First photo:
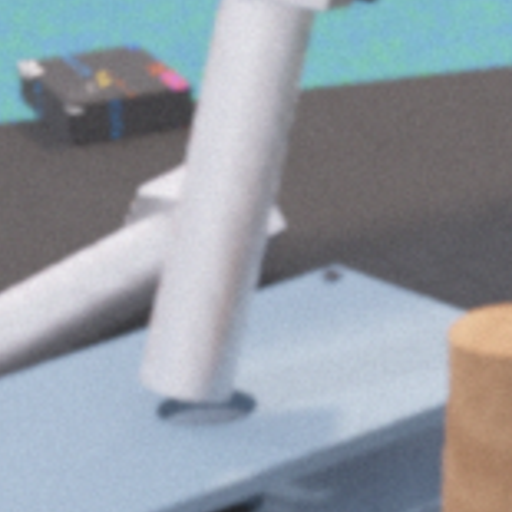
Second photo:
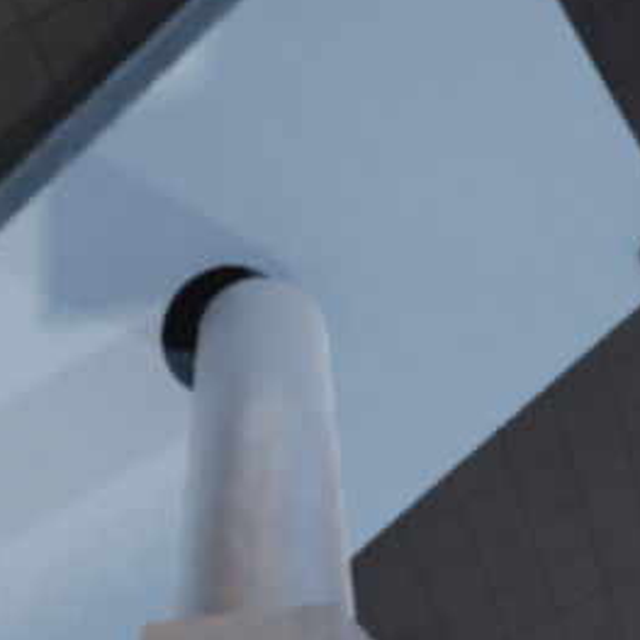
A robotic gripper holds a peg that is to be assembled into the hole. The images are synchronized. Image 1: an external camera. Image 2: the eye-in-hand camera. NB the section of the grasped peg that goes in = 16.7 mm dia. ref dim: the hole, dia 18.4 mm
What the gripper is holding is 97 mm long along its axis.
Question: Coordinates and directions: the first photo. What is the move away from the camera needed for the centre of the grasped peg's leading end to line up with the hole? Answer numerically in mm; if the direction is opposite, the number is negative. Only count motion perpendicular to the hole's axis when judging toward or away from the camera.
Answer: 0.0

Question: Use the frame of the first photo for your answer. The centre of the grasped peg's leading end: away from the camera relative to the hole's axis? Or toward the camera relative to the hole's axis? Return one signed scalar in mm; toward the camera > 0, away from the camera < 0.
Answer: 0.0

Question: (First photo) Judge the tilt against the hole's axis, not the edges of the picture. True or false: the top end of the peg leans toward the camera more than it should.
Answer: False

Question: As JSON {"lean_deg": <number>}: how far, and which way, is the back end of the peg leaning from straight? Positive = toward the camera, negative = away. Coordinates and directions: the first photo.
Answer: {"lean_deg": -8}

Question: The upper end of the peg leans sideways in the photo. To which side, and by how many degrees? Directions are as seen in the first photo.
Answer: Right, 16°

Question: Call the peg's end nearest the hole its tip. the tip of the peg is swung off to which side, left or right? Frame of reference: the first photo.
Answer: left

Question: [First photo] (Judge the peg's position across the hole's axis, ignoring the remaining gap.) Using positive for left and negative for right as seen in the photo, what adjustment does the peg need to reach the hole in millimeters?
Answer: -3.6 mm

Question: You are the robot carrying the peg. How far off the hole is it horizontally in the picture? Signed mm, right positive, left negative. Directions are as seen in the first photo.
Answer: -3.6 mm

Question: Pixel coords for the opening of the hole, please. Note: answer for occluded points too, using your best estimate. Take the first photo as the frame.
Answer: (207, 407)

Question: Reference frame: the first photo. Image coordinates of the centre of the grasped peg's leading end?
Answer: (185, 388)

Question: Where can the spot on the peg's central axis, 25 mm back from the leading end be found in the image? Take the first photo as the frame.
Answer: (214, 255)

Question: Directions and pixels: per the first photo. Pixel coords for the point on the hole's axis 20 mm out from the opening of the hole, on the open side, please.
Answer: (199, 303)

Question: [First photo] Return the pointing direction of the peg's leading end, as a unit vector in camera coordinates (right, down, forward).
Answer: [-0.23, 0.96, 0.18]

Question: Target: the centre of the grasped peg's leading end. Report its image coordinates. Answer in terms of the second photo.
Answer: (262, 339)

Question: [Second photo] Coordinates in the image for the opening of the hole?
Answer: (228, 334)

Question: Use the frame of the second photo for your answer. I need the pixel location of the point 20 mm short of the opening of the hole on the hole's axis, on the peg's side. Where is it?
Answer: (270, 381)

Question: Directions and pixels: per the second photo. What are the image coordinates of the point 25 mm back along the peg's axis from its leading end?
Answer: (262, 434)

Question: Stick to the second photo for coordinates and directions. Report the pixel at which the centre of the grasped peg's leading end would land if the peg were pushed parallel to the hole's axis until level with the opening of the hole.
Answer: (254, 330)

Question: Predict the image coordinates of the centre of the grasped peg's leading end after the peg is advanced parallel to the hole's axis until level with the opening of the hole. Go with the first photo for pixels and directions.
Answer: (187, 408)

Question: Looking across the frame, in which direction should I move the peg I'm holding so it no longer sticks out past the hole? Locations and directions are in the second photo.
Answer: To the left.

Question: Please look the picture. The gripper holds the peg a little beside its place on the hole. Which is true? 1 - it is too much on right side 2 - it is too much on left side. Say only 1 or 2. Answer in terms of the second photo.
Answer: 1
